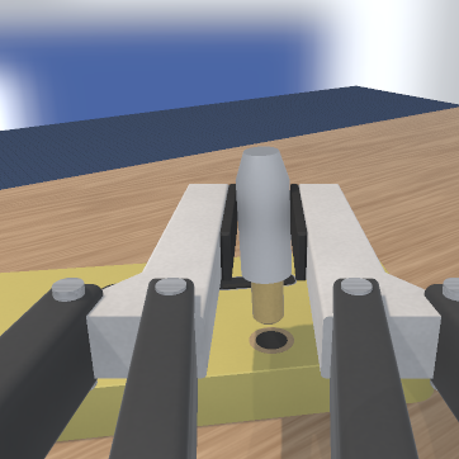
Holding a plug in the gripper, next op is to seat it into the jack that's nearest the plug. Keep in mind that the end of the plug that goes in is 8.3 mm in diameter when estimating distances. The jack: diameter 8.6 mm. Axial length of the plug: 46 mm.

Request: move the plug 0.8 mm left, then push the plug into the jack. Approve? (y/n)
No. That move goes the wrong way. Tilt the plug's top 2° right, pivoting on its tip. Shift the plug 0.8 mm right. Then push it straight in.
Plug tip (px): [268, 318]
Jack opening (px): [271, 340]
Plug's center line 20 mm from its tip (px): [265, 250]
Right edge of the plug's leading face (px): [279, 318]
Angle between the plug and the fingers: 89°
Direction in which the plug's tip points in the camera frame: [0.04, 0.93, 0.37]
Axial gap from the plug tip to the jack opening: 7.0 mm
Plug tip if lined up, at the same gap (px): [271, 317]
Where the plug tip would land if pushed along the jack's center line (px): [268, 341]
